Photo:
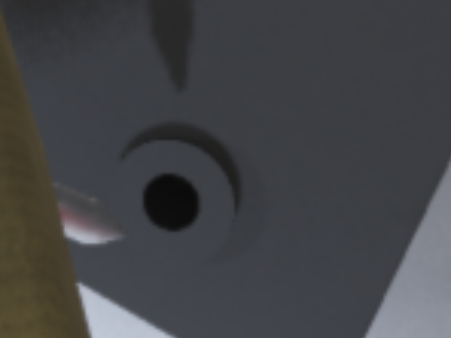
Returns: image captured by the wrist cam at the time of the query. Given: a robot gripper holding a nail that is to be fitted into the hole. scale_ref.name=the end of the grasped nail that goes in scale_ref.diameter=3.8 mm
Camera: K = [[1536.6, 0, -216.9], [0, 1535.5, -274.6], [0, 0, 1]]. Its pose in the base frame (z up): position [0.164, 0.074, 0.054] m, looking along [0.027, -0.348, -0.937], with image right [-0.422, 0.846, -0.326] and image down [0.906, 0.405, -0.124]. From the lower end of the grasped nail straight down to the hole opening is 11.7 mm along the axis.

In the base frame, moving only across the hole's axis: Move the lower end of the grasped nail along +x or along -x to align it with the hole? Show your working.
Move right ≈ 3.1 mm, along [-0.45, 0.89, 0.00]
Move down in the image ≈ -1.1 mm, along [0.89, 0.45, 0.00]
x: 3.1 × -0.45 + -1.1 × 0.89 = -2.4 mm
=> -x
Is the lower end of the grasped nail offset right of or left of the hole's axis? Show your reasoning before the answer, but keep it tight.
Tip at (123, 234), hole at (171, 202)
Gap along the axis ≈ 11.7 mm
Pushed straight in, it lands at (138, 212)
Its miss has a component of 33.4 px left
Scale that way ≈ 10.66 px/mm
Offset = 33.4 / 10.66 = 3.1 mm
=> left
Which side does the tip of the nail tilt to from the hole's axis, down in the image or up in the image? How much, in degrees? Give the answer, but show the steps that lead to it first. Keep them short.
Tip at (123, 234)
10 mm back along its center line: (65, 211)
If it were straight, that would be at (109, 256)
The difference has a component of 39.8 px up in the image
At about 12.29 px/mm, that's 39.8 / 12.29 = 3.2 mm
Its back end leans asin(3.2 / 10) = 19° that way, so its tip points down in the image
=> down, 19 degrees
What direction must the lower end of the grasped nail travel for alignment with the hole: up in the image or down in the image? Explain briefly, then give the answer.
Tip at (123, 234), hole at (171, 202)
Gap along the axis ≈ 11.7 mm
Pushed straight in, it lands at (138, 212)
Its miss has a component of 11.5 px down in the image
Scale that way ≈ 10.73 px/mm
Offset = 11.5 / 10.73 = 1.1 mm
=> up
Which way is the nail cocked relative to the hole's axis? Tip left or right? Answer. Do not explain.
right
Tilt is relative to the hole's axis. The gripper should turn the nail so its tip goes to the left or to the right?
So the tip goes to the left.
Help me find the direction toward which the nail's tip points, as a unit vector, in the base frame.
[0.12, 0.48, -0.87]
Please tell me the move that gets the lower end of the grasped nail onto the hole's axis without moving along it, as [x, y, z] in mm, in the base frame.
[-2.4, 2.3, 0.0]
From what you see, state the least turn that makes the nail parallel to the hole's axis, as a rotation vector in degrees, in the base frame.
[-29, 7, 0]
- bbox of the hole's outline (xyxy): [142, 173, 200, 231]
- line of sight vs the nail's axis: 31 degrees
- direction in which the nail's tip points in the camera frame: [0.64, 0.41, 0.65]
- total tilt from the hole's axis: 30 degrees
